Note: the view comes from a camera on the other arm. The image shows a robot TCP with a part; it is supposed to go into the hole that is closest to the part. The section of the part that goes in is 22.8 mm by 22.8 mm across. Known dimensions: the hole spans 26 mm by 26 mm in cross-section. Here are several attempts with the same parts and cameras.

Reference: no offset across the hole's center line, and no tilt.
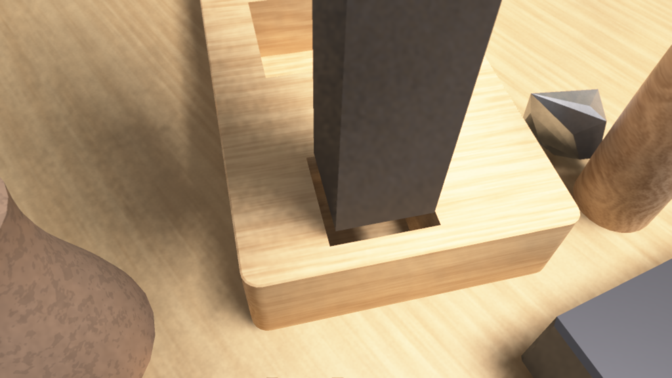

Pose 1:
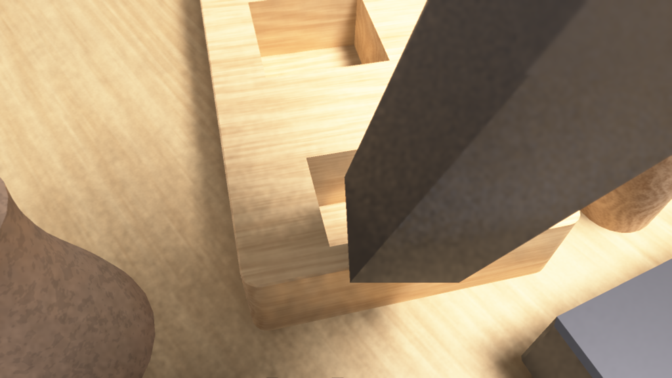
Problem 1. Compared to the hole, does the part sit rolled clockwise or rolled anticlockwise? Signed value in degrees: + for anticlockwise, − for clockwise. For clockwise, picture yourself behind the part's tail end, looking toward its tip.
-10
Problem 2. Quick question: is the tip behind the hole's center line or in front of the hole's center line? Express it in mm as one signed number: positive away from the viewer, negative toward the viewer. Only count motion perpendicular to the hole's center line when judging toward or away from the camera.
-14.0
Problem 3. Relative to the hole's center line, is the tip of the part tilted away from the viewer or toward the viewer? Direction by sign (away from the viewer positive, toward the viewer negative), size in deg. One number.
+11
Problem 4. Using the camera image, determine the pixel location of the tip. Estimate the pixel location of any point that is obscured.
(398,230)
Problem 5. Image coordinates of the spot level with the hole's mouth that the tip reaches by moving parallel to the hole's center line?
(395,245)
